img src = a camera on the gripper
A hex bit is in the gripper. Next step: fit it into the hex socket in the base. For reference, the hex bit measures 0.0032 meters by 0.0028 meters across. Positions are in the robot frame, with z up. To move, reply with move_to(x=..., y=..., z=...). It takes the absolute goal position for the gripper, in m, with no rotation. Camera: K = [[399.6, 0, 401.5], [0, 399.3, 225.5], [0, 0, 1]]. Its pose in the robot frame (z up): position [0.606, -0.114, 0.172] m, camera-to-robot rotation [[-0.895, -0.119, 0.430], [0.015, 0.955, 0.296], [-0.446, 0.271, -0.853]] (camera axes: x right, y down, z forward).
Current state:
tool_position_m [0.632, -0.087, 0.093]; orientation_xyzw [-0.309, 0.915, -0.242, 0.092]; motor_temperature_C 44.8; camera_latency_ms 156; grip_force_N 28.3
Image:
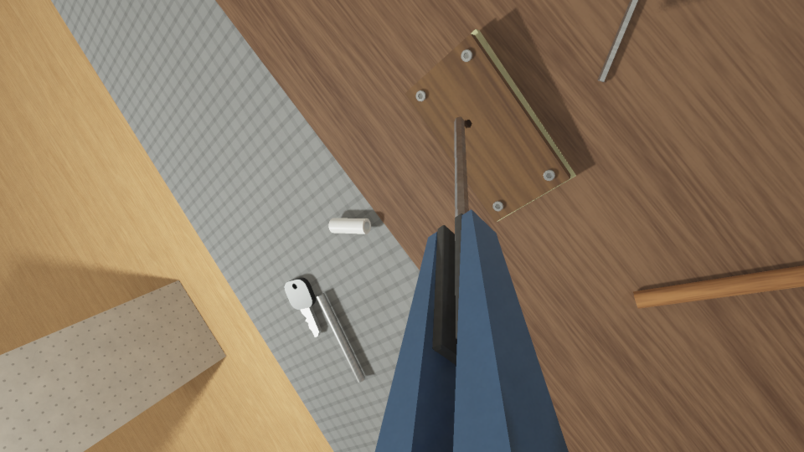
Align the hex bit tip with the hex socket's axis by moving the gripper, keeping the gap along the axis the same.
move_to(x=0.639, y=-0.082, z=0.093)
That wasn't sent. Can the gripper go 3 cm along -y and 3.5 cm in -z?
move_to(x=0.632, y=-0.117, z=0.058)
